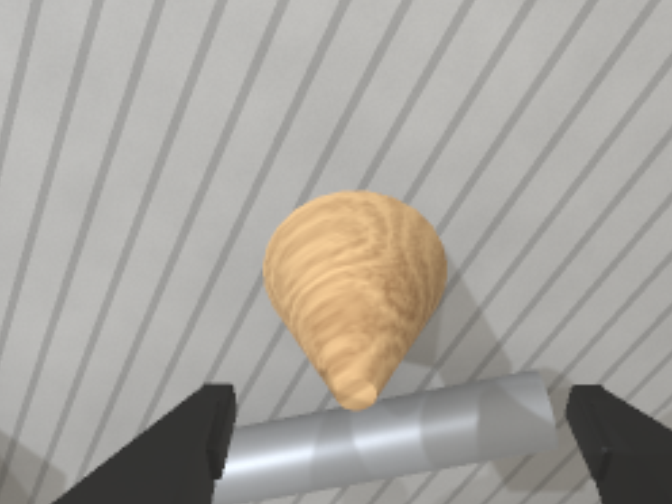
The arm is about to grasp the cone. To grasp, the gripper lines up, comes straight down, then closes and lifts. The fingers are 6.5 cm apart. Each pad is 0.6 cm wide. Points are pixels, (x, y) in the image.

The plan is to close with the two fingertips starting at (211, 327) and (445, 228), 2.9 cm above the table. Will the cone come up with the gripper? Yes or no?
No
